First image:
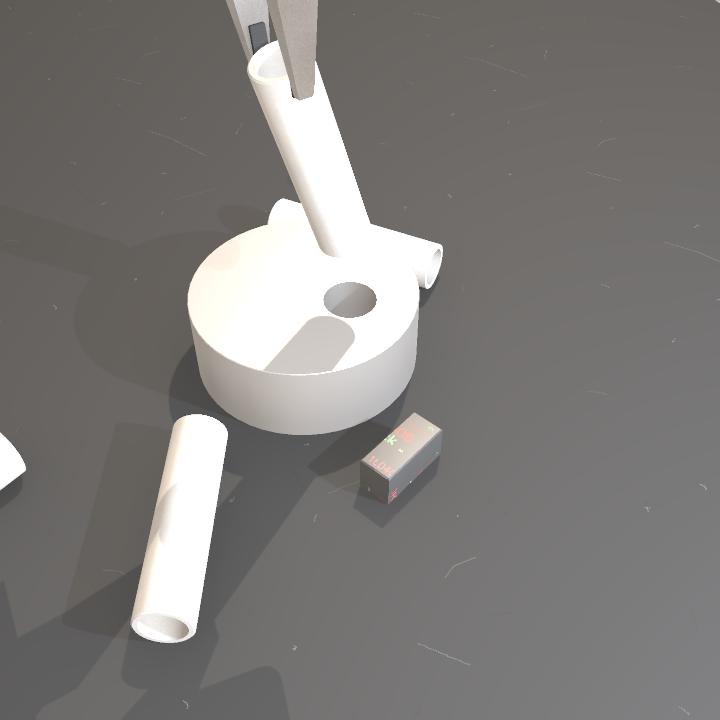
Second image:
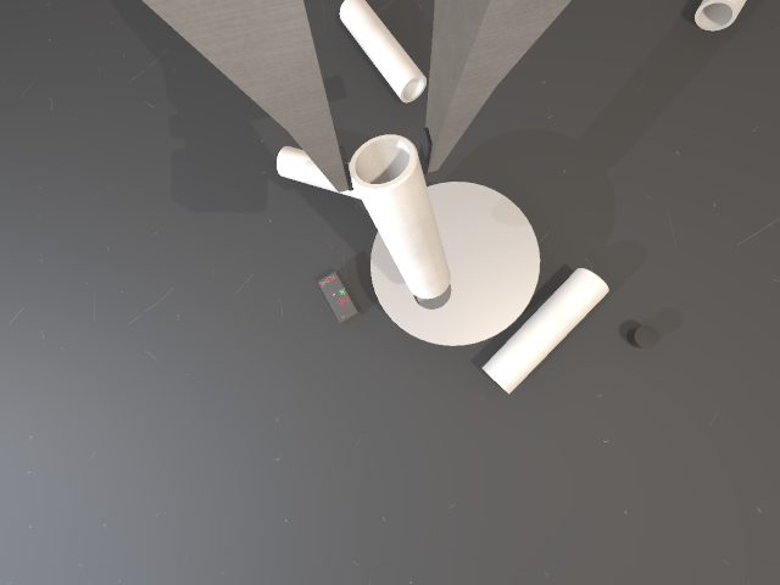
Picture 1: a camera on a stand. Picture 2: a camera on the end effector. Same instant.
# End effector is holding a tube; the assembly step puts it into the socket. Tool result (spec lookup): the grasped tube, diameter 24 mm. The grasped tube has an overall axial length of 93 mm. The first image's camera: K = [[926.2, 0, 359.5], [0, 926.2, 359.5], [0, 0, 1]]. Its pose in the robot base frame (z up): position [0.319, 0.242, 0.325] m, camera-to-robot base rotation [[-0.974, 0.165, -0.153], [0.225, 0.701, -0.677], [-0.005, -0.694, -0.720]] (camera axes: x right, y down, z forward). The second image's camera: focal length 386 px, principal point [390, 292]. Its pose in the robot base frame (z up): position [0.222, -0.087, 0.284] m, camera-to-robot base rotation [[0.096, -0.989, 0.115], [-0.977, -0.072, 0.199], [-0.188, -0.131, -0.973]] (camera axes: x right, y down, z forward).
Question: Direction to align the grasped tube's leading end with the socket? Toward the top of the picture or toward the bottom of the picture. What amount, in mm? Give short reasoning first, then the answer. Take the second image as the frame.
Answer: Lower end at [428, 278], socket at [431, 290]
Gap along the axis ≈ 36.1 mm
Pushed straight in, it lands at [433, 288]
Its miss has a component of 2.2 px toward the top of the picture
Scale that way ≈ 1.55 px/mm
Offset = 2.2 / 1.55 = 1.4 mm
So: down, 1.4 mm
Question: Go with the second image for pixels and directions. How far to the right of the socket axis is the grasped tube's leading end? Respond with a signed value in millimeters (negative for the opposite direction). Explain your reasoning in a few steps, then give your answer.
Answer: Lower end at [428, 278], socket at [431, 290]
Gap along the axis ≈ 36.1 mm
Pushed straight in, it lands at [433, 288]
Its miss has a component of 1.9 px to the right
Scale that way ≈ 1.57 px/mm
Offset = 1.9 / 1.57 = 1.2 mm
So: 1.2
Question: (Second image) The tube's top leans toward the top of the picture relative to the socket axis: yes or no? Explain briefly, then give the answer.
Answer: Lower end at [428, 278]
50 mm back along its center line: [409, 229]
If it were straight, that would be at [417, 258]
The difference has a component of 30.6 px toward the top of the picture
At about 2.29 px/mm, that's 30.6 / 2.29 = 13.4 mm
Its top leans asin(13.4 / 50) = 16° that way, so its lower end points toward the bottom of the picture
So: yes
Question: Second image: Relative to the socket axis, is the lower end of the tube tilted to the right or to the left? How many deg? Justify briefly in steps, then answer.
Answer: Lower end at [428, 278]
50 mm back along its center line: [409, 229]
If it were straight, that would be at [417, 258]
The difference has a component of 8.9 px to the left
At about 2.33 px/mm, that's 8.9 / 2.33 = 3.8 mm
Its top leans asin(3.8 / 50) = 4° that way, so its lower end points to the right
So: right, 4 deg
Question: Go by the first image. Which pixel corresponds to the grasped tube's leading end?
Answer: [344, 236]
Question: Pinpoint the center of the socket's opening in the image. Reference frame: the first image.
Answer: [350, 299]
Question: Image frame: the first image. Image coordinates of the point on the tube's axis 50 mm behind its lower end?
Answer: [313, 150]
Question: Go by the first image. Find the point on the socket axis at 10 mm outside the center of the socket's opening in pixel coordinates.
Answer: [349, 283]
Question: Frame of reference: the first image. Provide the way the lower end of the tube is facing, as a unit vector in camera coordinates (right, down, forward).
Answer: [0.23, 0.55, 0.80]
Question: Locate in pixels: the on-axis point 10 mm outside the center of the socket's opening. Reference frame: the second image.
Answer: [430, 288]
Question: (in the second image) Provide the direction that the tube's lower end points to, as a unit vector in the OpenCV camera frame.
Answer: [0.26, 0.39, 0.89]
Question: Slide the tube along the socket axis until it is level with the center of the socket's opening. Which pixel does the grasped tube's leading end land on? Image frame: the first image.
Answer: [346, 298]
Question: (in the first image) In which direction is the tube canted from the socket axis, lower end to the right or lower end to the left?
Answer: right
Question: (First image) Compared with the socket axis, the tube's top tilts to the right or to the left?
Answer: left
